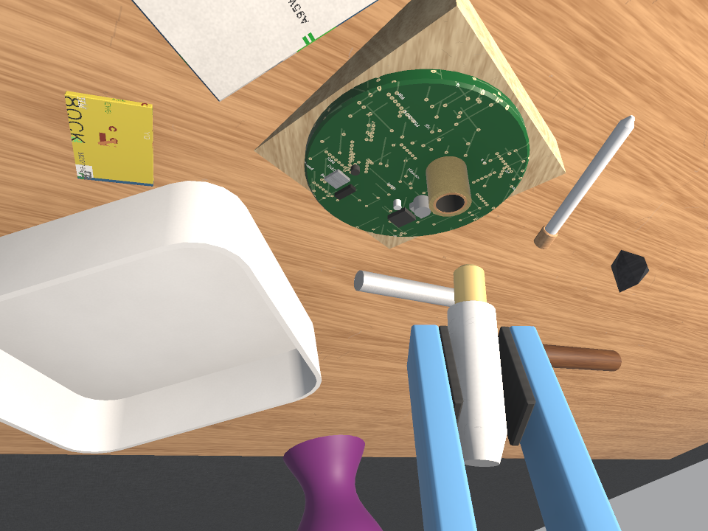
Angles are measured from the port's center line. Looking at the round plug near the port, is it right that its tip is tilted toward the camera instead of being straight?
No
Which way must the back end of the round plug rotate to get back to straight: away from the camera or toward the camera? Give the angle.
Away from the camera, 2.0°
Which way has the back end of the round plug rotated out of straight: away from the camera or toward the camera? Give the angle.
Toward the camera, 2.0°
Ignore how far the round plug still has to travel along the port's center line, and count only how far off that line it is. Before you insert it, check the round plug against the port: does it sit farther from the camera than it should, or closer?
Closer
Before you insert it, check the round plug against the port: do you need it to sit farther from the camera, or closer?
Farther
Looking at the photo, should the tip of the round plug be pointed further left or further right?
It should be pointed further left.
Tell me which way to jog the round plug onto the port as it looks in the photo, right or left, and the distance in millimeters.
Left, 3.0 millimeters
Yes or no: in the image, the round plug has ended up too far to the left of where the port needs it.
No
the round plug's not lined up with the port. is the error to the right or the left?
to the right
